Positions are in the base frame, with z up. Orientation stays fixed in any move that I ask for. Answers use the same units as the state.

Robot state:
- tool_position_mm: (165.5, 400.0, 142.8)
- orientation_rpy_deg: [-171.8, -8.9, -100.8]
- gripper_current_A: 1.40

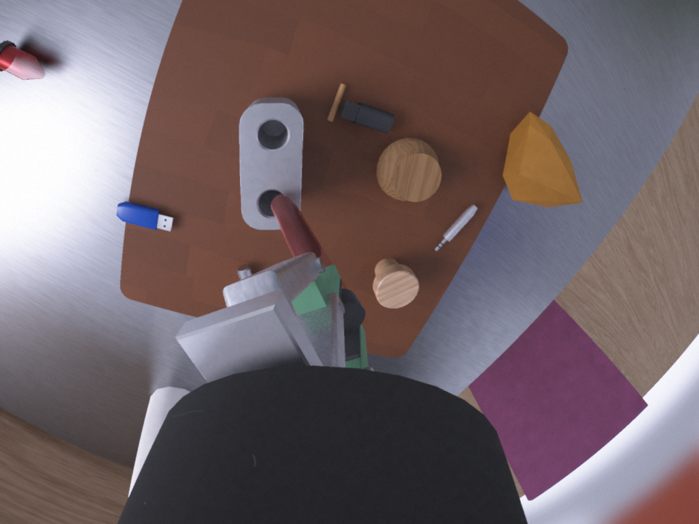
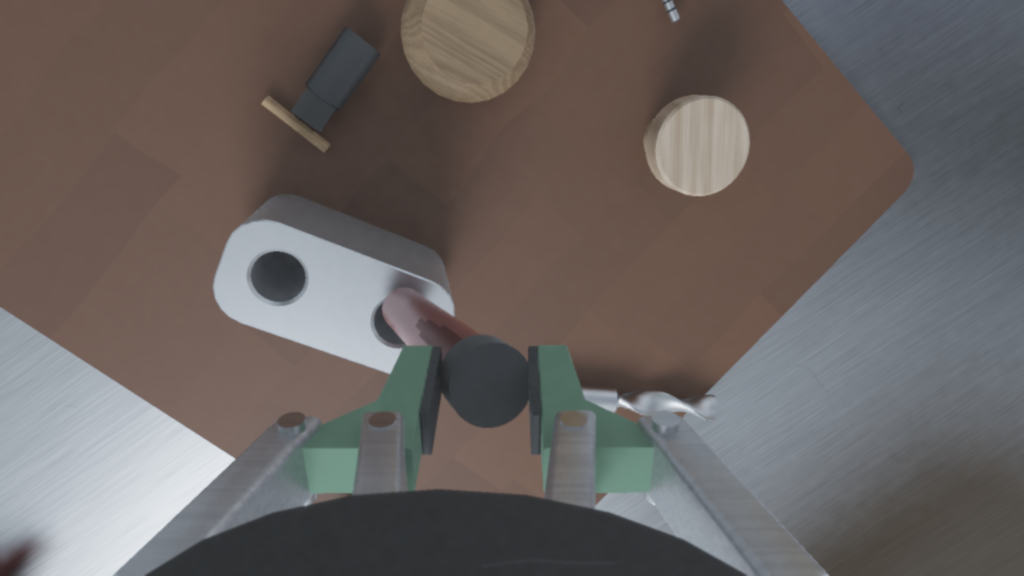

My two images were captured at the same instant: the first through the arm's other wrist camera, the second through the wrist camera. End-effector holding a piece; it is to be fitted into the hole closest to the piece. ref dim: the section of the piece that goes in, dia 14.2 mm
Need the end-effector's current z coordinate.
142.8 mm

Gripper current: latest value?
1.40 A

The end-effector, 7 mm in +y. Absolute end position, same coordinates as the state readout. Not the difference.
(165.5, 407.0, 142.8)
